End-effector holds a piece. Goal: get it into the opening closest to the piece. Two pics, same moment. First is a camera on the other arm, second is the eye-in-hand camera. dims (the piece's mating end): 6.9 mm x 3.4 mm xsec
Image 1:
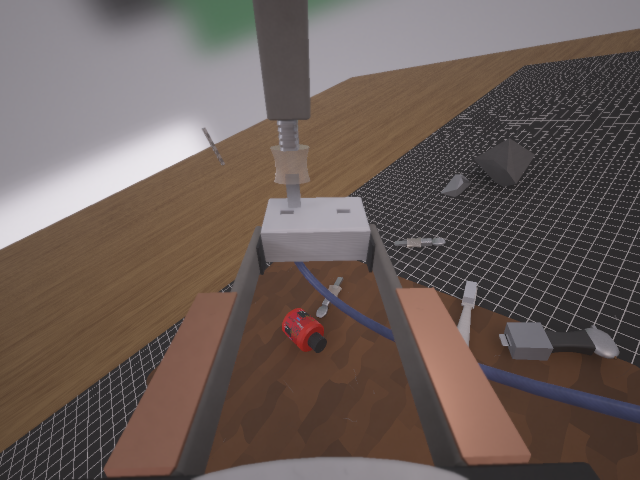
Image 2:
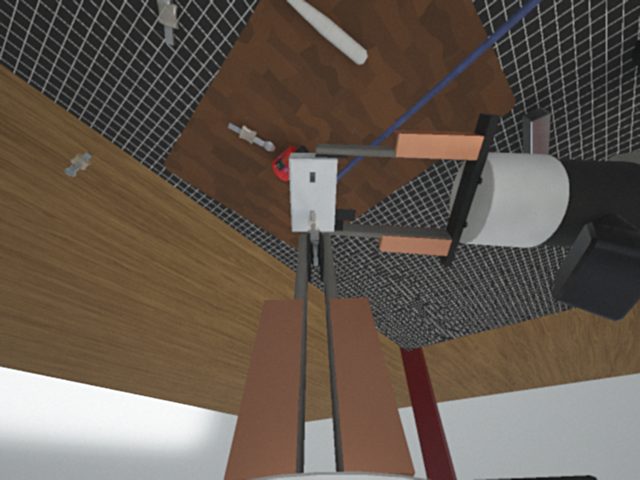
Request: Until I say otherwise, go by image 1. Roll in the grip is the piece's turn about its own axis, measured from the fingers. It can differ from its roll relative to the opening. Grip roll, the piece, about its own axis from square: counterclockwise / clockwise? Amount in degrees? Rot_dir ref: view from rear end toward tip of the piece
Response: 0°
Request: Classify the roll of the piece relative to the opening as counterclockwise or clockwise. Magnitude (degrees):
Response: counterclockwise, 1°
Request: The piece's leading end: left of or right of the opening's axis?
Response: right
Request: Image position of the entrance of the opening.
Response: (287, 211)
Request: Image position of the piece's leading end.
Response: (294, 206)
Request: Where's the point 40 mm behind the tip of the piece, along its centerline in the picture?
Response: (288, 132)
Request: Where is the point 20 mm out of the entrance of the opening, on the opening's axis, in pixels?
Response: (283, 179)
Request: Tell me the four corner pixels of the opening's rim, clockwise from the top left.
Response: (280, 209), (293, 209), (293, 213), (280, 213)
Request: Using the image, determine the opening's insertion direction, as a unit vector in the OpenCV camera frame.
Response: [0.00, 0.77, 0.64]
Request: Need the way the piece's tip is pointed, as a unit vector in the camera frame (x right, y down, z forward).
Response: [0.01, 0.75, 0.66]
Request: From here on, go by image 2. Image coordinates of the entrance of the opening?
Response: (312, 218)
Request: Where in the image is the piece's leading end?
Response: (312, 214)
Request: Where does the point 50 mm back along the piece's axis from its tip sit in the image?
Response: (314, 249)
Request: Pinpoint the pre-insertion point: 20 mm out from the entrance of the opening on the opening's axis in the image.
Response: (312, 229)
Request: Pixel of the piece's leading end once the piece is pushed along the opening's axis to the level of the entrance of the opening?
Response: (312, 212)
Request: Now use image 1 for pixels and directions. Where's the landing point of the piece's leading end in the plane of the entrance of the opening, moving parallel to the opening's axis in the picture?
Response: (295, 211)
